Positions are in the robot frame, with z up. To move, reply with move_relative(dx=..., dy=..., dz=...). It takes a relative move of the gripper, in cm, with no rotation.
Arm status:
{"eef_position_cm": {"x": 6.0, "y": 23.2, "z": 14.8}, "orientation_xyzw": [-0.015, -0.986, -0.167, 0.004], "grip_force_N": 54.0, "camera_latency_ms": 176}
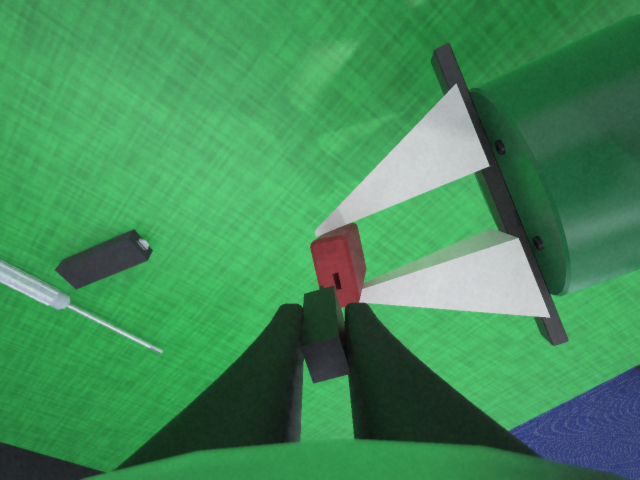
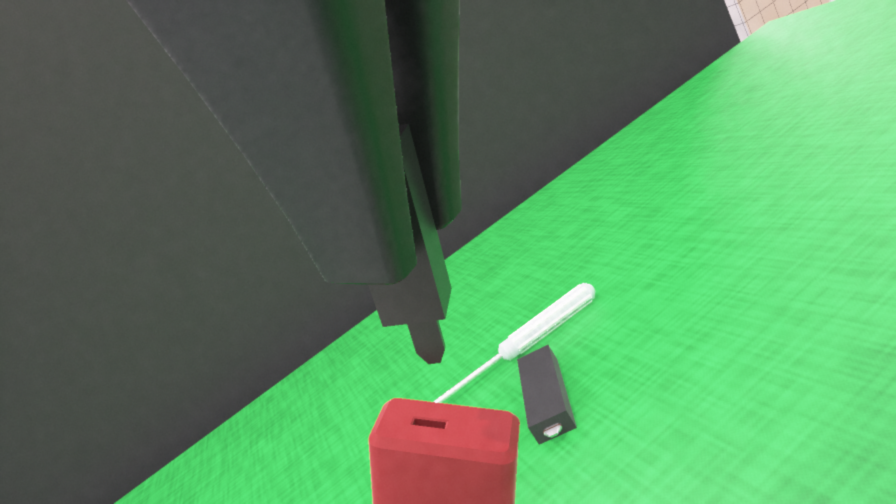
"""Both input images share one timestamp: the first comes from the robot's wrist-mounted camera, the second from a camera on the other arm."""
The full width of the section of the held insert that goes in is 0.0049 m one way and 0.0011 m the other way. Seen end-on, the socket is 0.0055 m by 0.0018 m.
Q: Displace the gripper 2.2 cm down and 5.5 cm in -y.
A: move_relative(dx=0.0, dy=-5.5, dz=-2.2)
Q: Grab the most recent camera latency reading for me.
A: 176 ms
